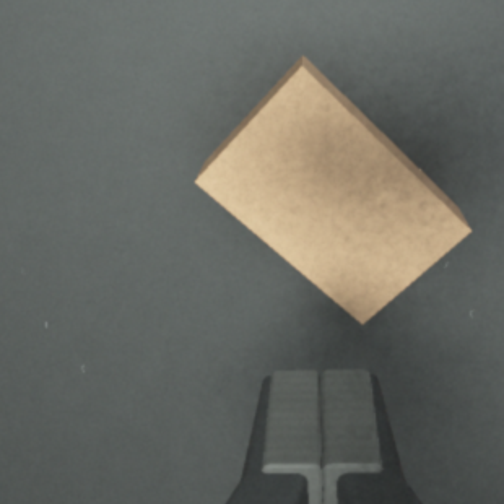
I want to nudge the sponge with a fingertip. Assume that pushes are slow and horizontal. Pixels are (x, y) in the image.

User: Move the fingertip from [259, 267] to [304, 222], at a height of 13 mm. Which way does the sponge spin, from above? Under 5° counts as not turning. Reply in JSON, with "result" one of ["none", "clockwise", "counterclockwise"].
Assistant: {"result": "none"}
